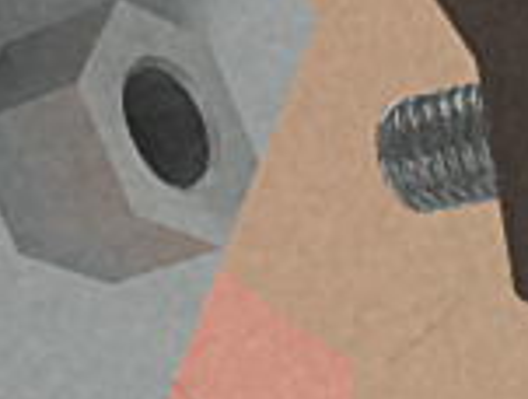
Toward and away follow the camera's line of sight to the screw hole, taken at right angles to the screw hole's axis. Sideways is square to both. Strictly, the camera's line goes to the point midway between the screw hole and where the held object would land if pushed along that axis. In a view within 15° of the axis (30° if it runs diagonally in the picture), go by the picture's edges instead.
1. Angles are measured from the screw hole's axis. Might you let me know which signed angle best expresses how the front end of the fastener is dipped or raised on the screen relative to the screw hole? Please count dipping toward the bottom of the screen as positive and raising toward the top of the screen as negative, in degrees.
-5°

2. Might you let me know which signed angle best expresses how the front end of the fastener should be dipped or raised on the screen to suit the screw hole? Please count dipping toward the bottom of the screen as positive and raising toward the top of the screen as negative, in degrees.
+5°

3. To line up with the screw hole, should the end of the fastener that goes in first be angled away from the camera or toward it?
toward

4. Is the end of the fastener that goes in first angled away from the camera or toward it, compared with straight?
away

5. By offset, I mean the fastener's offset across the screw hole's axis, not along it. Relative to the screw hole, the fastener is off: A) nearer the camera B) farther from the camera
B

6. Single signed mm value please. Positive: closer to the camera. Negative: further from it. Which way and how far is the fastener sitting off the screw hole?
-6.6

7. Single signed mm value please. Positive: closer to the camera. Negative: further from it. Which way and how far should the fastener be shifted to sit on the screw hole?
6.6

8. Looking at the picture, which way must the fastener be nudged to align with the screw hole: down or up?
Up

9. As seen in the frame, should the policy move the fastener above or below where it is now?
Above
